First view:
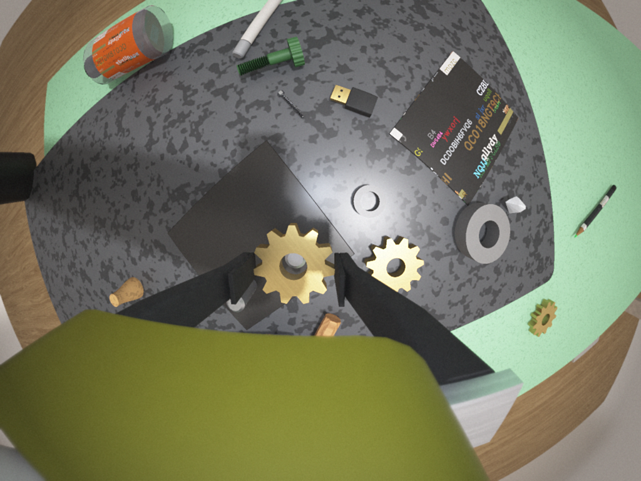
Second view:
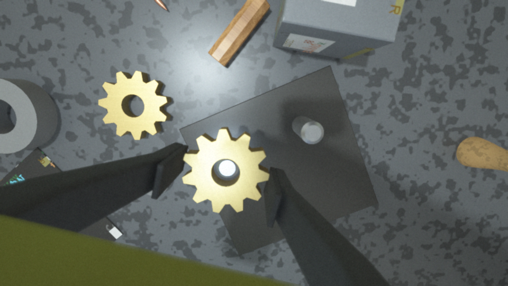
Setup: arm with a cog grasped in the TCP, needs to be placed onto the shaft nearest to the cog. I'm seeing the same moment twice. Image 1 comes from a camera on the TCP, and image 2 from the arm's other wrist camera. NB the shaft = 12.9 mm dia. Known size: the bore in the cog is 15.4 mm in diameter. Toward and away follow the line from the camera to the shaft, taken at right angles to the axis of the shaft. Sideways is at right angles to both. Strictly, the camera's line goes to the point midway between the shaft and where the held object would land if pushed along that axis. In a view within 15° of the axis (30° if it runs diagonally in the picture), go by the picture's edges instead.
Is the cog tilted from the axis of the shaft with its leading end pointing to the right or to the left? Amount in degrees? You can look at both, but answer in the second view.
0°
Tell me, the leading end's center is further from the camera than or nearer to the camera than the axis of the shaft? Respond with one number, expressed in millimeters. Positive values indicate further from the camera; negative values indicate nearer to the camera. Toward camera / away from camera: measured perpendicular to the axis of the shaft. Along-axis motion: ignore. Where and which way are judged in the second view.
-1.2
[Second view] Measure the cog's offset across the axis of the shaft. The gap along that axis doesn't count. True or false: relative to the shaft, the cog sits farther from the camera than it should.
False
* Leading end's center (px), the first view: [295, 261]
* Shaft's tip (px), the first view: [295, 258]
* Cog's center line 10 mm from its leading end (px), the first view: [293, 266]
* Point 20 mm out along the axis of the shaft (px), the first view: [291, 269]
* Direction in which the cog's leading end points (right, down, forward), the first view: [0.00, -0.19, 0.98]
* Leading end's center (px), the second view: [227, 167]
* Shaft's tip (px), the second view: [227, 168]
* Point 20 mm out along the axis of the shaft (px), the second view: [223, 179]
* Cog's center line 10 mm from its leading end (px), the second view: [225, 172]
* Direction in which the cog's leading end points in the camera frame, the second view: [0.00, -0.19, 0.98]
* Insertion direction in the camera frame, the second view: [0.00, -0.19, 0.98]
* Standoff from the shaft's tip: 2.0 mm
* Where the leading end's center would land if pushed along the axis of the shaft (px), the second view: [227, 166]
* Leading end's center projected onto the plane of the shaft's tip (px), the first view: [295, 260]
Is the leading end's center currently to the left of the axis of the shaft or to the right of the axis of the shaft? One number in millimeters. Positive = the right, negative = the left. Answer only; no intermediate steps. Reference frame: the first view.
0.4
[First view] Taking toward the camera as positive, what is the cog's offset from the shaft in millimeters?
-1.1 mm
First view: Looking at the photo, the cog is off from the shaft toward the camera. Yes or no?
No
